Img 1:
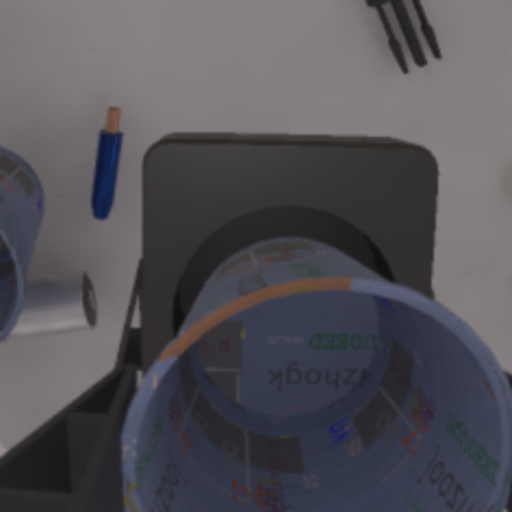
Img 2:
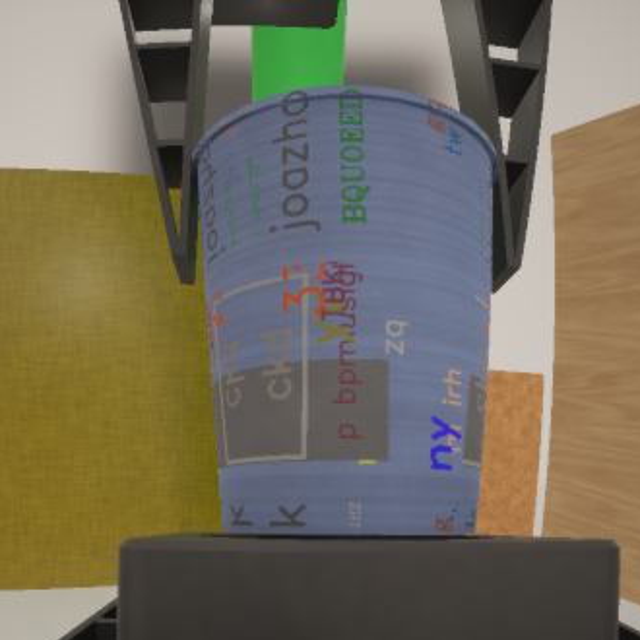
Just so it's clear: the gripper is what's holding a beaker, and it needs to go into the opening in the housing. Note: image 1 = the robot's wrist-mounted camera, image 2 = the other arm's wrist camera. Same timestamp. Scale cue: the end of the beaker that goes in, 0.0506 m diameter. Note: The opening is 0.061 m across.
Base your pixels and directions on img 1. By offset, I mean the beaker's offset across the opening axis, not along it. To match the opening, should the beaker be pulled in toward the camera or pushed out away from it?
Pulled in
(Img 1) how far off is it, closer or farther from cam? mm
farther, 2.8 mm
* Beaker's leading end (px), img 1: (287, 331)
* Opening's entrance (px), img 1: (287, 319)
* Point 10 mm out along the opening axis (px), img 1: (290, 331)
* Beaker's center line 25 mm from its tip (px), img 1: (296, 364)
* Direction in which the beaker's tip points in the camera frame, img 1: [0.00, -0.18, 0.98]
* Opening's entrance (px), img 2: (346, 536)
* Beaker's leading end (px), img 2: (349, 532)
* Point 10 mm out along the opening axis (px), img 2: (347, 488)
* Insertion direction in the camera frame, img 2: [-0.01, 1.00, -0.09]
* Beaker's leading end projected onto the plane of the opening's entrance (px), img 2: (349, 537)
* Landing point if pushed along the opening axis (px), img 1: (287, 329)
